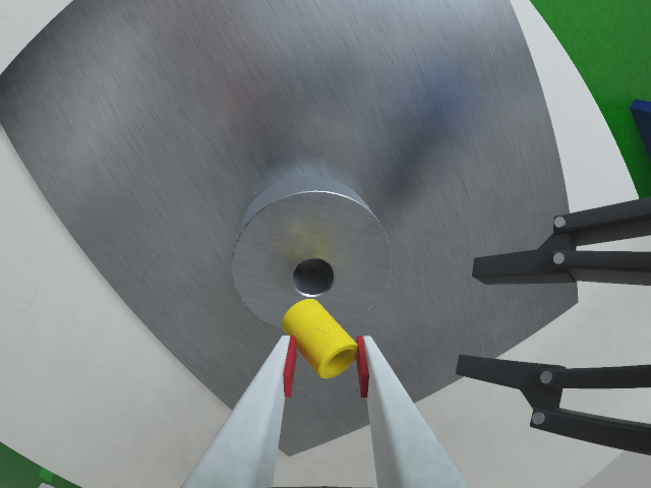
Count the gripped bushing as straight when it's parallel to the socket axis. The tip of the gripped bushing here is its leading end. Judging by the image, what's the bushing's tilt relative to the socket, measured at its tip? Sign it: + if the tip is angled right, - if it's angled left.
-25°
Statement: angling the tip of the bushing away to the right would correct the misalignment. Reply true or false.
true
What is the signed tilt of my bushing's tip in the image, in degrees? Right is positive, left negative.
-25°
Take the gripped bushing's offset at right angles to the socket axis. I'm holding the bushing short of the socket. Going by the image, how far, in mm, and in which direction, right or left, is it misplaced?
9 mm, left
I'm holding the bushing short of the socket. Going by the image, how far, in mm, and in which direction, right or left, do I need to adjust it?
9 mm, right
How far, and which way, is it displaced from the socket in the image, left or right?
9 mm left
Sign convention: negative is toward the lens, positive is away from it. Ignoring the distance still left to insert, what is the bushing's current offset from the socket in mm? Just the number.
6
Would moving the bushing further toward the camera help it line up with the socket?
Yes
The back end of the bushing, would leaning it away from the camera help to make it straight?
No
